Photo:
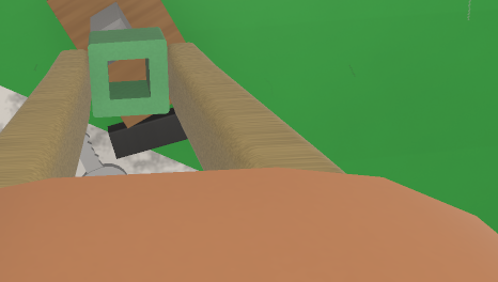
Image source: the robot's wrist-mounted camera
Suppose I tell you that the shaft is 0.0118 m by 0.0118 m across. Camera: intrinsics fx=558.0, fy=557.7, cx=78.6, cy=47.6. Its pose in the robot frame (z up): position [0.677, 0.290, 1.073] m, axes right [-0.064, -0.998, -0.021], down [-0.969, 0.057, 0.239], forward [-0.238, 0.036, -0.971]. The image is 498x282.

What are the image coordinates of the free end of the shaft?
(114,43)

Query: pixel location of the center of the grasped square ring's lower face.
(126,63)

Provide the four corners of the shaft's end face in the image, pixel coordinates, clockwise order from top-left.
(96,38), (119,25), (132,47), (110,60)

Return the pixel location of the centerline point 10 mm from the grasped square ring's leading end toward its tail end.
(128,72)

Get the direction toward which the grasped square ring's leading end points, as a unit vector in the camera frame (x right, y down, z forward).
[0.04, -0.25, 0.97]

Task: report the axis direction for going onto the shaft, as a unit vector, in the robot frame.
[0.00, 0.00, -1.00]

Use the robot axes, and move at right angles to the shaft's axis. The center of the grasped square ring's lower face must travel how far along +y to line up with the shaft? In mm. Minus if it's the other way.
3.6

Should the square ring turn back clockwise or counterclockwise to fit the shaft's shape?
counterclockwise

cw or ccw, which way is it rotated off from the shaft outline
cw

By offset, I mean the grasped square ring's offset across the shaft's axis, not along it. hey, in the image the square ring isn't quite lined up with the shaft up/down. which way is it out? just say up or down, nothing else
down

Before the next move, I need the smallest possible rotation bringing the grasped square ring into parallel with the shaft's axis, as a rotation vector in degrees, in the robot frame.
[1, 1, 0]

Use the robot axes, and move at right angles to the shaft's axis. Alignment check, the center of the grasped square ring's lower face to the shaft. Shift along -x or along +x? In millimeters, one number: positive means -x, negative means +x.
-7.0

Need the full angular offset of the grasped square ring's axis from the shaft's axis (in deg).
1
